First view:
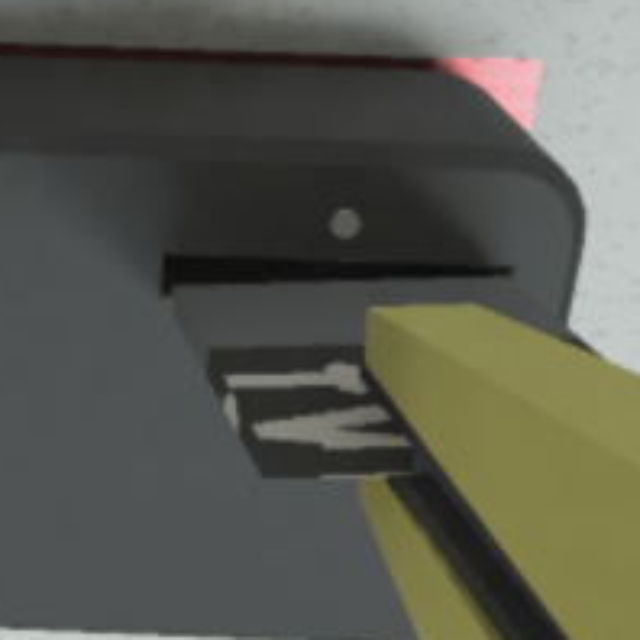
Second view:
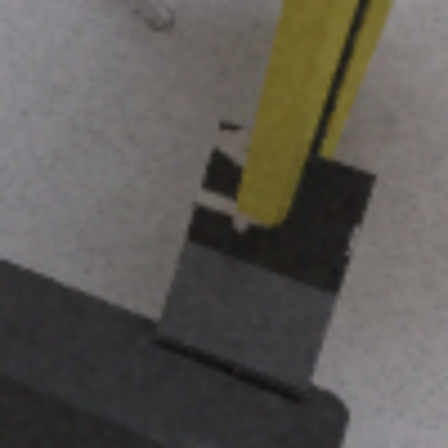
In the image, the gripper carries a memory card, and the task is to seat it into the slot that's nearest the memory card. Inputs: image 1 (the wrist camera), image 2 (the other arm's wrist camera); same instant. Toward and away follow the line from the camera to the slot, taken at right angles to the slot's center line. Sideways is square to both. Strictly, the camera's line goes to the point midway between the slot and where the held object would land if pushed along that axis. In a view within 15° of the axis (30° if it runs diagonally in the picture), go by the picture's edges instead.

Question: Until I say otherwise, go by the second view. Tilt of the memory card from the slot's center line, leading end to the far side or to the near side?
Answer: Near side
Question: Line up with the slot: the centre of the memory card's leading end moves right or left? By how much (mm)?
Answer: Right, 0.2 mm
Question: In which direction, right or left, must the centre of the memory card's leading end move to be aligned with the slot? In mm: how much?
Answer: Right, 0.2 mm
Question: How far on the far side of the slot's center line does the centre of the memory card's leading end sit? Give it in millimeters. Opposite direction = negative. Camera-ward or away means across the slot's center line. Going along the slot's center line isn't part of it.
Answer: -0.2
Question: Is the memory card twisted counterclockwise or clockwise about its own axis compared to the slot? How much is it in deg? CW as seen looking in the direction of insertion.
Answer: Counterclockwise, 4°
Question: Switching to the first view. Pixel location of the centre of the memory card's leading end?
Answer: (339, 294)
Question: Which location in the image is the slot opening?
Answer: (335, 282)
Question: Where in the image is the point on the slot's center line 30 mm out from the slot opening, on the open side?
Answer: (449, 480)
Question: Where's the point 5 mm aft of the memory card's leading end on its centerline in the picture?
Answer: (356, 315)
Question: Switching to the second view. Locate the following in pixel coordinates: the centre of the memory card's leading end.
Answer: (231, 361)
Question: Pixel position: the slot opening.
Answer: (229, 371)
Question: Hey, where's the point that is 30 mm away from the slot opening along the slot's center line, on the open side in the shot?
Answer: (281, 172)
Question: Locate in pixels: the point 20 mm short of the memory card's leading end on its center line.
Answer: (272, 228)
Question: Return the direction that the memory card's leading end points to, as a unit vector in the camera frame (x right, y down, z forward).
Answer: [-0.31, 0.94, 0.15]
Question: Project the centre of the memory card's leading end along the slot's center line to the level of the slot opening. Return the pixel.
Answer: (228, 371)
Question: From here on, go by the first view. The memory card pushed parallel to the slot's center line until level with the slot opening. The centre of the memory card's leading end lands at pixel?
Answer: (334, 285)
